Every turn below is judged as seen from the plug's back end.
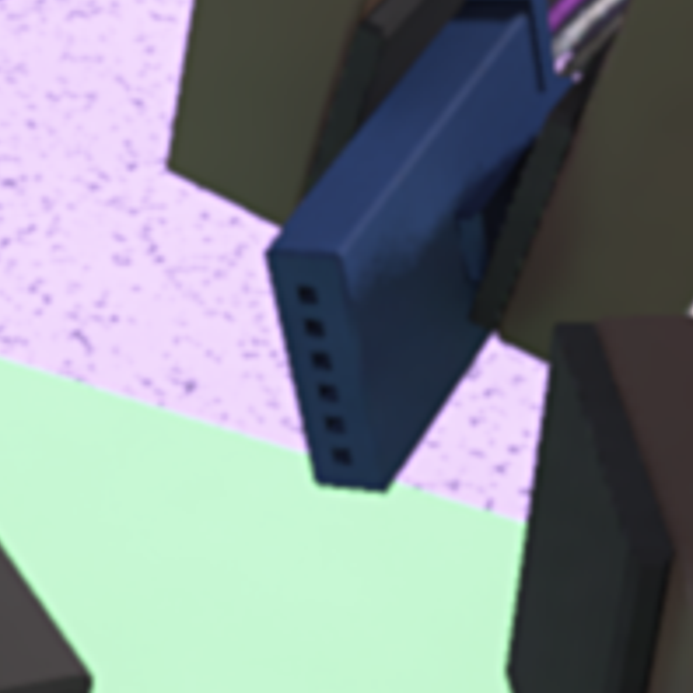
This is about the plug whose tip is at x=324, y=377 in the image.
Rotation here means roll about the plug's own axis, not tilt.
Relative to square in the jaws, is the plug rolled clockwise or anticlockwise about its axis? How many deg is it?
26 degrees clockwise

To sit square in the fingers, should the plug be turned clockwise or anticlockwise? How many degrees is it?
26 degrees anticlockwise
